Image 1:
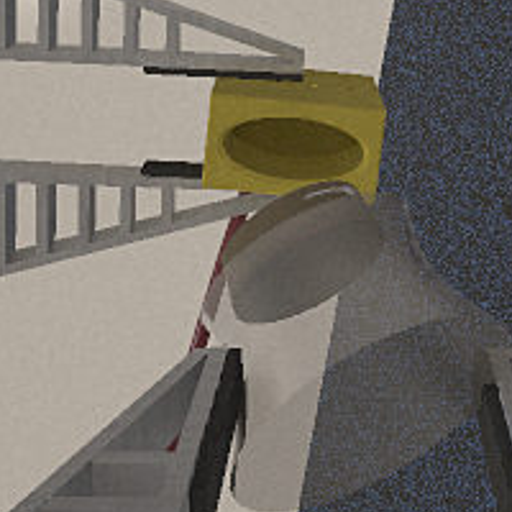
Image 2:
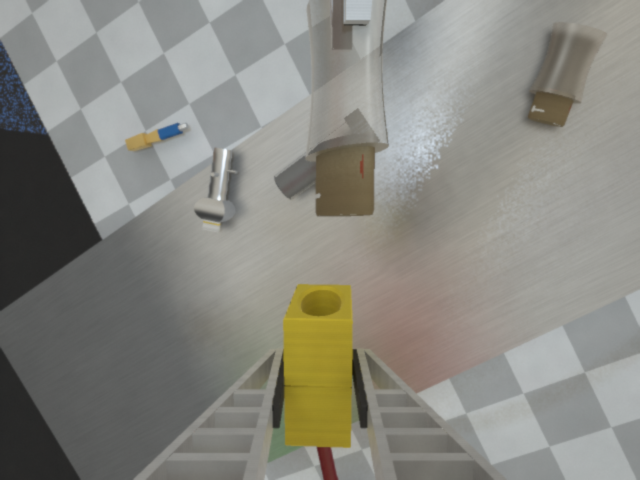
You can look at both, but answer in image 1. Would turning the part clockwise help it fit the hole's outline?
Yes.
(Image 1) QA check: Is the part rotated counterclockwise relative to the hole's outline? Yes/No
Yes
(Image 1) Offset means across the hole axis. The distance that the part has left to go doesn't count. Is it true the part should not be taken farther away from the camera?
Yes
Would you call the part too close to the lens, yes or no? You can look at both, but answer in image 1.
No
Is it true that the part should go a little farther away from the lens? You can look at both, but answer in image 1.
No
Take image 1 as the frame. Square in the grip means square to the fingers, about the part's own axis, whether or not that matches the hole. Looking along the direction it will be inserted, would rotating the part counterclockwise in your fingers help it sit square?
No
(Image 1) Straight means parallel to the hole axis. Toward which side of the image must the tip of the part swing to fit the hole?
Right
